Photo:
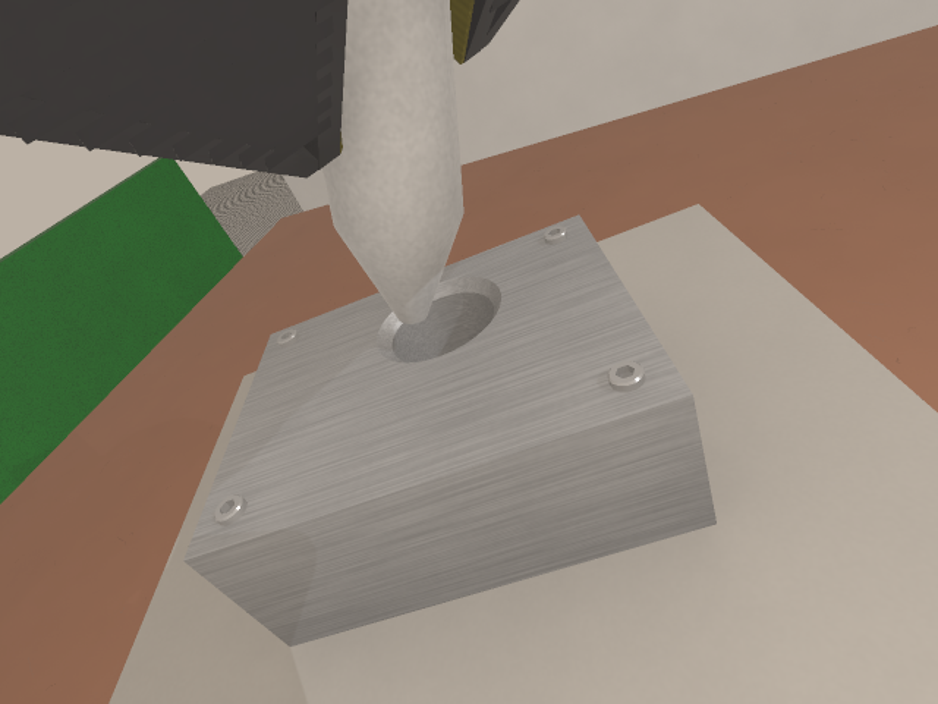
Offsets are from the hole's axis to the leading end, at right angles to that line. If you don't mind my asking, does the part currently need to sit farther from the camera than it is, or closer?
farther
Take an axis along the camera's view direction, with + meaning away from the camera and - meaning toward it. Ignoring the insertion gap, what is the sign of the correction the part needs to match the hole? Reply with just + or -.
+
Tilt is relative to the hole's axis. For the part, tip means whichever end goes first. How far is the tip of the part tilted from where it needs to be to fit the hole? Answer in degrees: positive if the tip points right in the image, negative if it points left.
-17.7°
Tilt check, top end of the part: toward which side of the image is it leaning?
Right
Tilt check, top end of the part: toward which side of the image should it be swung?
Left
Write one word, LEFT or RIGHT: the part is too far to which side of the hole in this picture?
LEFT
